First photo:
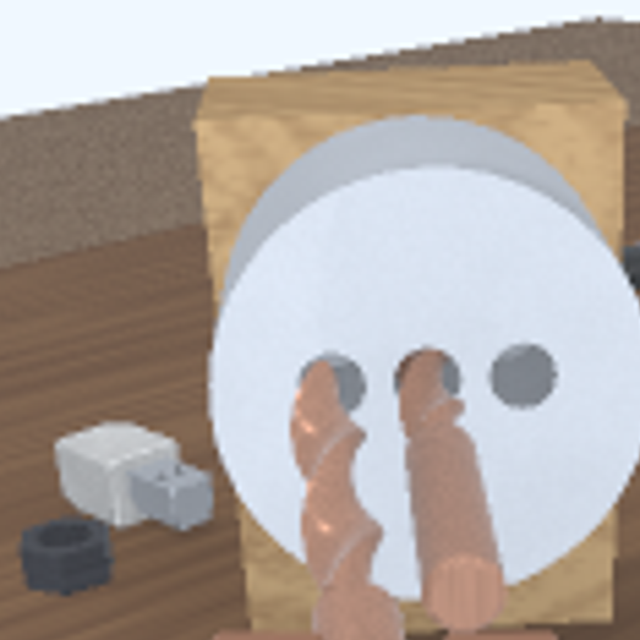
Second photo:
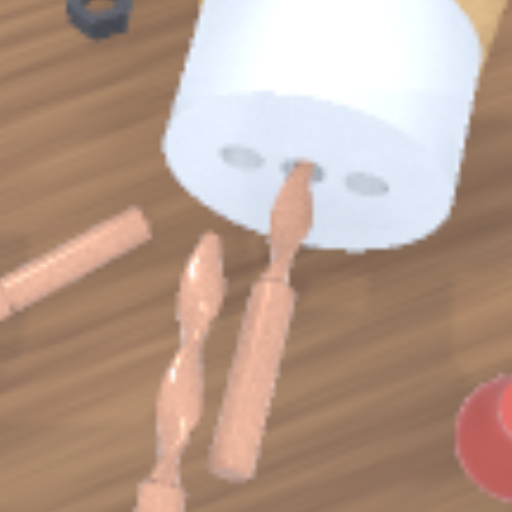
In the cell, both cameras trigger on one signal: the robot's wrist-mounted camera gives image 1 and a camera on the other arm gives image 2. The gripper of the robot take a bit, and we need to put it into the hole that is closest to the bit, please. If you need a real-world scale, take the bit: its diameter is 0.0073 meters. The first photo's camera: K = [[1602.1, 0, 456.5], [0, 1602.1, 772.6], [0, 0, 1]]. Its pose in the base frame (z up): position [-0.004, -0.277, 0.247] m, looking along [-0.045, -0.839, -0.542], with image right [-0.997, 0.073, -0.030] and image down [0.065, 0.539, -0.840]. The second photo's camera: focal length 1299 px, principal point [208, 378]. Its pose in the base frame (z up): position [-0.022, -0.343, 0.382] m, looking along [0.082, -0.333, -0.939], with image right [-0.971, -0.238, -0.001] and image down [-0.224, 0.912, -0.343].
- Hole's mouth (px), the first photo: [331, 386]
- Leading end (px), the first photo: [322, 393]
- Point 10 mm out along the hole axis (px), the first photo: [332, 418]
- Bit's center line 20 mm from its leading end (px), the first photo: [337, 492]
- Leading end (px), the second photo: [211, 240]
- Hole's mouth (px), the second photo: [241, 157]
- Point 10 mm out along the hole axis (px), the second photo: [228, 209]
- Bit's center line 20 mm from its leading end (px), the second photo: [188, 359]
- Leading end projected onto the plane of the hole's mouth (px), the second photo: [238, 139]
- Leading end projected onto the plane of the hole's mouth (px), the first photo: [322, 334]
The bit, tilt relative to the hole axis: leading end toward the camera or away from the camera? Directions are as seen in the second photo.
Toward
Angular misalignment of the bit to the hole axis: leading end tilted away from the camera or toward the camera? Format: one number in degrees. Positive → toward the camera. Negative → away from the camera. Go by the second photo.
6
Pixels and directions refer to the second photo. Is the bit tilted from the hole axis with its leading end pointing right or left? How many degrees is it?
4° left
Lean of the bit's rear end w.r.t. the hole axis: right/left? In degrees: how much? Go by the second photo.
4° right
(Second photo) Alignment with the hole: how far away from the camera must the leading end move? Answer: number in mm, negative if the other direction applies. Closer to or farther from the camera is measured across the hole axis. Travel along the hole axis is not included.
5.8
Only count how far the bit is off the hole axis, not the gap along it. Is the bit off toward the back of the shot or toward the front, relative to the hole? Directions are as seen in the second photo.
Toward the front
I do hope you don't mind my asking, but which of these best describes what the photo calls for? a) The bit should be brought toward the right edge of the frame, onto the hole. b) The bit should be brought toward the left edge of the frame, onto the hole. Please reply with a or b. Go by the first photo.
a
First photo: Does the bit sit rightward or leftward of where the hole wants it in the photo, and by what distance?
Leftward, 1.0 mm
